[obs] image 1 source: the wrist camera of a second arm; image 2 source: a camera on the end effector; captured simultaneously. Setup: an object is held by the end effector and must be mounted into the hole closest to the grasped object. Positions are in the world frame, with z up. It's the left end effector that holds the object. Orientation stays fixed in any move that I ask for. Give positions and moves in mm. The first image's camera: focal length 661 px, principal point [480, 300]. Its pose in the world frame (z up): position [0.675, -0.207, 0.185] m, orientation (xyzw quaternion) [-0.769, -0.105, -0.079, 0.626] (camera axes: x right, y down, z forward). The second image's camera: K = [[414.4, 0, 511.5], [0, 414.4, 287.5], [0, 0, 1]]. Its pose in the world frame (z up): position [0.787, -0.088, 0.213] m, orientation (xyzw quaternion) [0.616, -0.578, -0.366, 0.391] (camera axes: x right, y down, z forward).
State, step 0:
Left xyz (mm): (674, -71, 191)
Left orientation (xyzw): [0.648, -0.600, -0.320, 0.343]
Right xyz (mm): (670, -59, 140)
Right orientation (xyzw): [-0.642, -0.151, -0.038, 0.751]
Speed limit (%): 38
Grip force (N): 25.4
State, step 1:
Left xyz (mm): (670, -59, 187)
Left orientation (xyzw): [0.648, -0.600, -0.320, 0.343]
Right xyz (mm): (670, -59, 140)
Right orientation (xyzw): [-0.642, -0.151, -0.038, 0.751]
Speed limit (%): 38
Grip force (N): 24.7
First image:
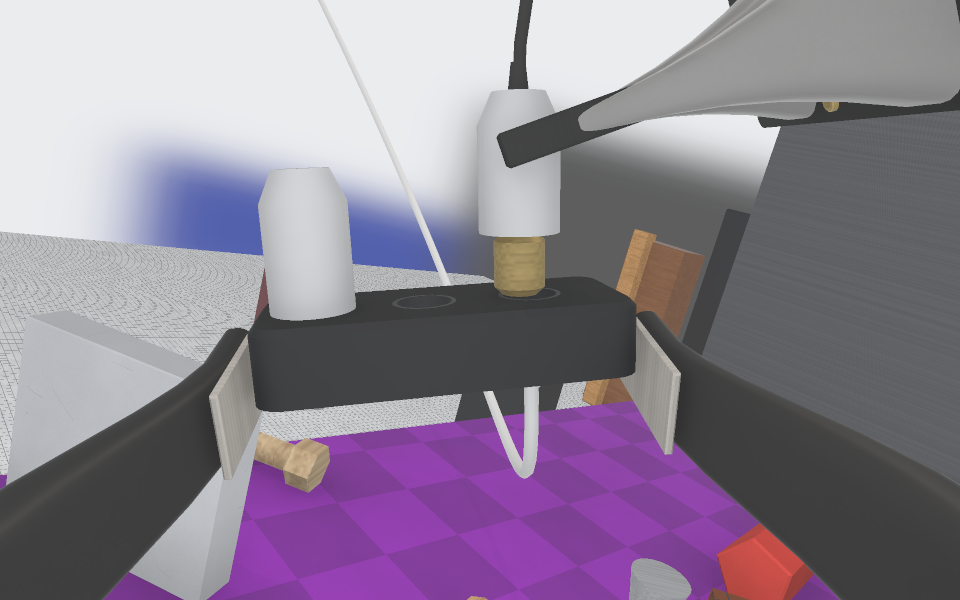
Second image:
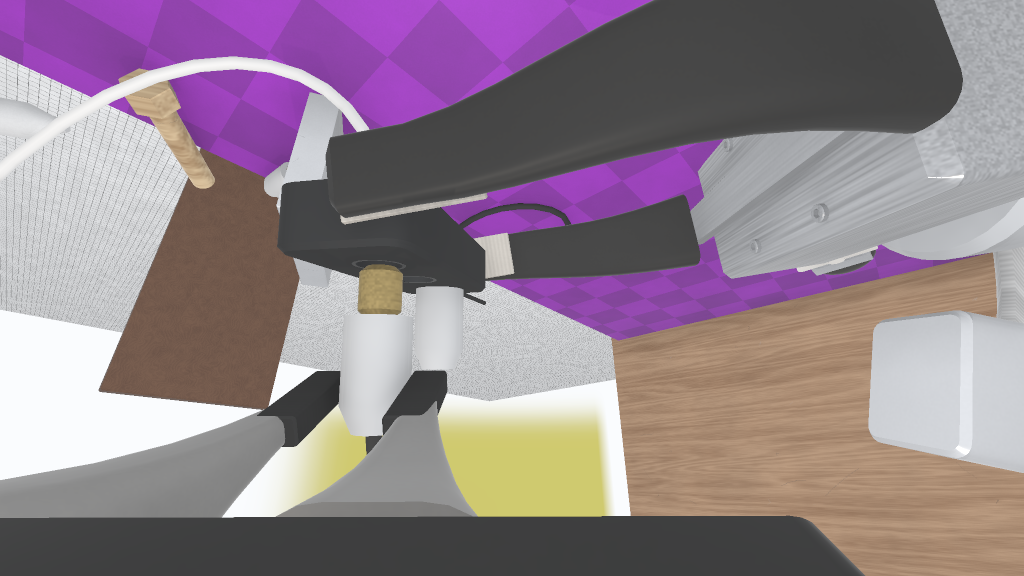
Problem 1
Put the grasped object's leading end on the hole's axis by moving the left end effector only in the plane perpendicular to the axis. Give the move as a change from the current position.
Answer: (2, 0, 1)
